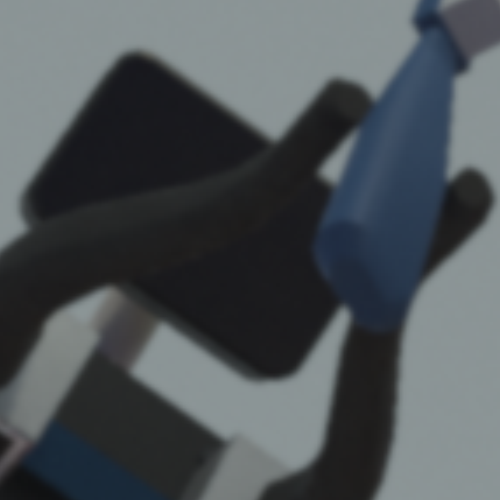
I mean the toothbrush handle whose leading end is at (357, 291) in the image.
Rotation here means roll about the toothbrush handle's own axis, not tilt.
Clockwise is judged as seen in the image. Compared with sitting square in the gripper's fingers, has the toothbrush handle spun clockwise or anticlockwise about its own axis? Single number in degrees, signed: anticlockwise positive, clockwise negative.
-24
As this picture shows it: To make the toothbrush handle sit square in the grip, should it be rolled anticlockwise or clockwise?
anticlockwise
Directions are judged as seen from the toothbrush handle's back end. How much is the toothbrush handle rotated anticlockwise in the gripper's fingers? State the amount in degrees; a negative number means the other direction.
24
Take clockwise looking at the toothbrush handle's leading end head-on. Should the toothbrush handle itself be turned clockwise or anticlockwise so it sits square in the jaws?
anticlockwise
